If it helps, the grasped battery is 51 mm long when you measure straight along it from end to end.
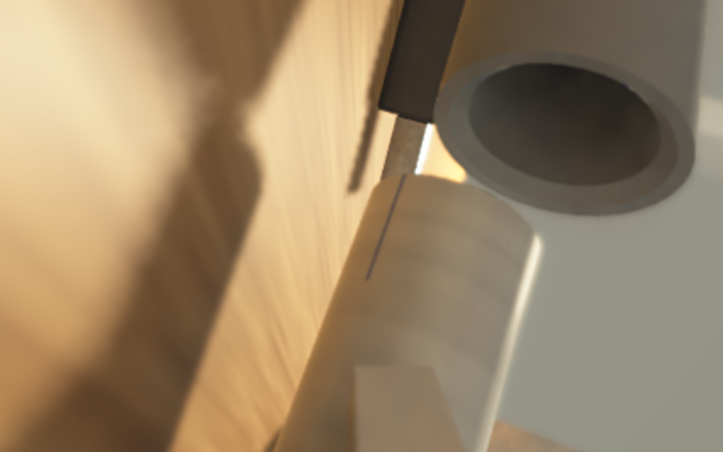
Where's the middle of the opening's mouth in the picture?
(558, 139)
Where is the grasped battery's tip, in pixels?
(454, 219)
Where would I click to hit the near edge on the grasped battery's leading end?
(460, 177)
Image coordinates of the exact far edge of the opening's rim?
(544, 192)
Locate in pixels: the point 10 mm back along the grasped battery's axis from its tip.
(419, 328)
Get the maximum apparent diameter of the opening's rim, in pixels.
198
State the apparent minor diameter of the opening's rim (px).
118
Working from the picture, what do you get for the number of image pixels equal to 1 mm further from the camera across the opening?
7.9
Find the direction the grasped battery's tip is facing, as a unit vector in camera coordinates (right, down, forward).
[0.39, -0.75, 0.54]
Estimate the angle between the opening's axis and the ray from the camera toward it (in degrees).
51
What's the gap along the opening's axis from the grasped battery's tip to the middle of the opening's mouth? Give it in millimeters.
5.1 mm
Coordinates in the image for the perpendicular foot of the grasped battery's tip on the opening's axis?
(549, 189)
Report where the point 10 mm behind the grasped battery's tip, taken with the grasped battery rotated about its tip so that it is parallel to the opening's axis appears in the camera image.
(426, 324)
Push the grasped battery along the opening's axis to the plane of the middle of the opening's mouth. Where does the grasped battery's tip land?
(466, 171)
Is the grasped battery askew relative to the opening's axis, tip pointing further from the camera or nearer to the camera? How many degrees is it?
6° nearer
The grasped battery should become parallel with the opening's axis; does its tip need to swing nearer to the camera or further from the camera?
Further
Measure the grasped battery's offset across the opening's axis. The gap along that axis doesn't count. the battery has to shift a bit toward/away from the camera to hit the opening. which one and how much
toward, 7.3 mm
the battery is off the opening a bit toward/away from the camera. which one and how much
away, 7.3 mm
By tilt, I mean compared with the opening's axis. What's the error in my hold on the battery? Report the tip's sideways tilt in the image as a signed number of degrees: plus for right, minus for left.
3°
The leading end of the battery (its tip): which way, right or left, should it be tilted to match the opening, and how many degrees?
Left, 3°
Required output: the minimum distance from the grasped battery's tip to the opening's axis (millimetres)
9.9
